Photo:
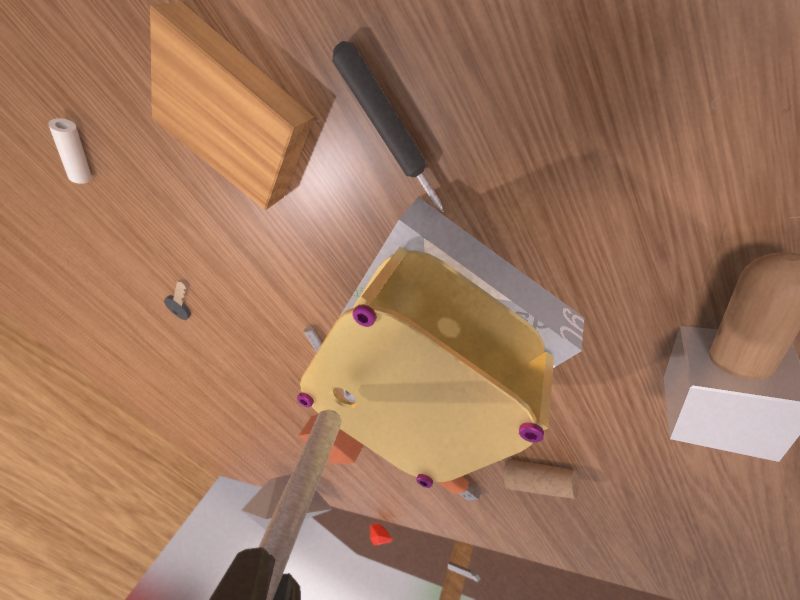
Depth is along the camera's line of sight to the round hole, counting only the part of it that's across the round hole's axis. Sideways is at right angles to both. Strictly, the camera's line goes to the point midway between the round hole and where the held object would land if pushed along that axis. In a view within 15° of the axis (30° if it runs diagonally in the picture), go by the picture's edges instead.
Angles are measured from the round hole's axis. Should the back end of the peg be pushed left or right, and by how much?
Left, 8°
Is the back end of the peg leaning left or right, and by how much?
Right, 8°
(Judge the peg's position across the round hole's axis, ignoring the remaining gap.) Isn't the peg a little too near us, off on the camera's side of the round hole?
Yes
